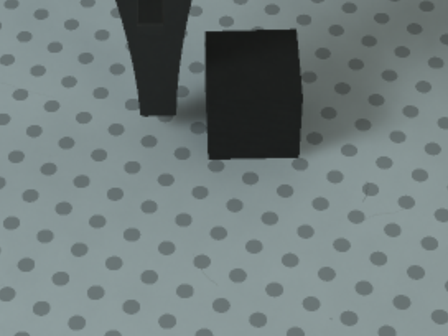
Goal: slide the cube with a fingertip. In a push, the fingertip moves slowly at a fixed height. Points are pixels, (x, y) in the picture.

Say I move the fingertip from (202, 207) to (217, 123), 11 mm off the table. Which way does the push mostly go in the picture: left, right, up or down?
up

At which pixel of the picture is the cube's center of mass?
(252, 94)

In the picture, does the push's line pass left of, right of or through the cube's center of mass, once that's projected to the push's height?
Left of it

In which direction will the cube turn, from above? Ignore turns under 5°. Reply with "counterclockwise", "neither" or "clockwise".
clockwise
